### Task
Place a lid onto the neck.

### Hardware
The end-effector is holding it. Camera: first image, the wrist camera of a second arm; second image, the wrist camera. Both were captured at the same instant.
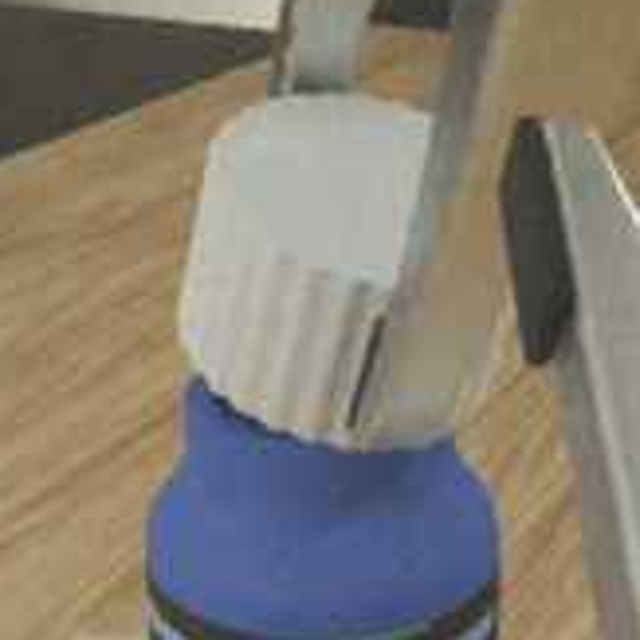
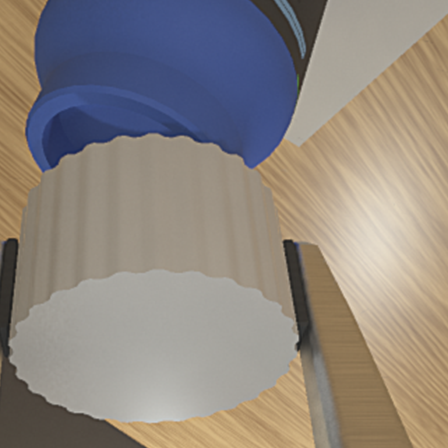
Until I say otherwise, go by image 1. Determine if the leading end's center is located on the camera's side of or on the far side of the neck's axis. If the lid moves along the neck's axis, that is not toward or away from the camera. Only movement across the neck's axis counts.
Camera's side
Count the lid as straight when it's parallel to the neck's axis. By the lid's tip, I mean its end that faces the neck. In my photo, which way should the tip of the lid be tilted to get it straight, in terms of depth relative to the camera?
Toward the camera
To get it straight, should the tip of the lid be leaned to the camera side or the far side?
Lean it 16.4° to the camera side.
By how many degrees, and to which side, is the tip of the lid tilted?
12.7° to the left
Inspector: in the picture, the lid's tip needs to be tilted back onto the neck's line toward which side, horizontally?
Right
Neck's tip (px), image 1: [319, 388]
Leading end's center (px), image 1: [335, 338]
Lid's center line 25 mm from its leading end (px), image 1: [372, 200]
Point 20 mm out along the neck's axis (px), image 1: [316, 265]
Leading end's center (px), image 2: [150, 229]
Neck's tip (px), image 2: [125, 169]
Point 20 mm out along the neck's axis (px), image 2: [90, 252]
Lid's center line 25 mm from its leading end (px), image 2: [154, 343]
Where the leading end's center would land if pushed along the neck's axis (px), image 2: [169, 181]
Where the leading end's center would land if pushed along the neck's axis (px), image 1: [336, 411]
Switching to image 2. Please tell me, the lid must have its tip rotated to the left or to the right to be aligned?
To the right.
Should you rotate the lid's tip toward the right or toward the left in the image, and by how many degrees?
Toward the right, 16.8°
